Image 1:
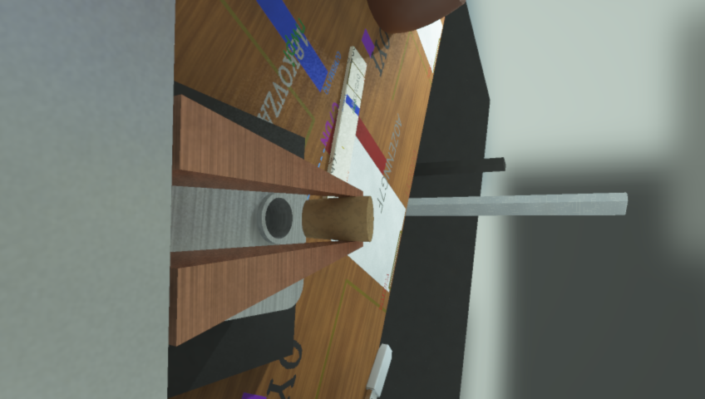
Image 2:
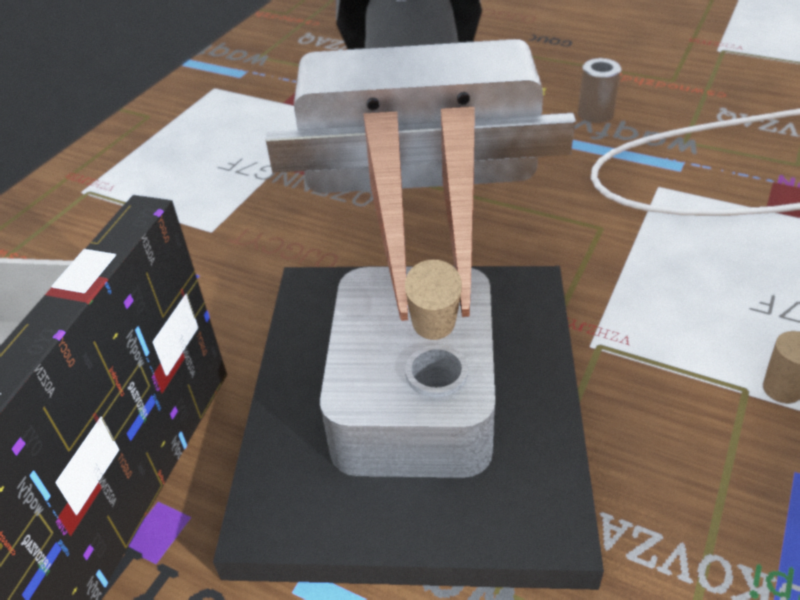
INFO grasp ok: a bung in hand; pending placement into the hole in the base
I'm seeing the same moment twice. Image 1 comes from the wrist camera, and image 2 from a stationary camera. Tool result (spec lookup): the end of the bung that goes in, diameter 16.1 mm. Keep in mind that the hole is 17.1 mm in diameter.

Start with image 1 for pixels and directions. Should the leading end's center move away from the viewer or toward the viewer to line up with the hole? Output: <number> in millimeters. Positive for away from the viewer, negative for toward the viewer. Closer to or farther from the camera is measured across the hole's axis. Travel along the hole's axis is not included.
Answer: 5

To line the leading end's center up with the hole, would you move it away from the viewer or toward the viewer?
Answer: away

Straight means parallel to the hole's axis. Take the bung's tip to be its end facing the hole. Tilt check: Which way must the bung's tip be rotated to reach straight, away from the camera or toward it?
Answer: The tip must be rotated 18.4° away from the camera.

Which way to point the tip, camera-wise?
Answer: Away from the camera.
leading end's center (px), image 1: x=307, y=218
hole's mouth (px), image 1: x=279, y=218
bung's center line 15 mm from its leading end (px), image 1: x=346, y=218
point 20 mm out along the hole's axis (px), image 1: x=319, y=218
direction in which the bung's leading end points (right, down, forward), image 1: [-0.98, 0.01, 0.18]
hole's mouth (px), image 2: x=436, y=368
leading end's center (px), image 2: x=433, y=319
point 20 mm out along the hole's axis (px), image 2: x=435, y=326
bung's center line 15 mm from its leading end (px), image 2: x=433, y=298
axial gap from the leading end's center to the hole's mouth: 18 mm
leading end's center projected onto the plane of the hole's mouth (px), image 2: x=434, y=357
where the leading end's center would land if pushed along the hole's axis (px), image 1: x=271, y=218
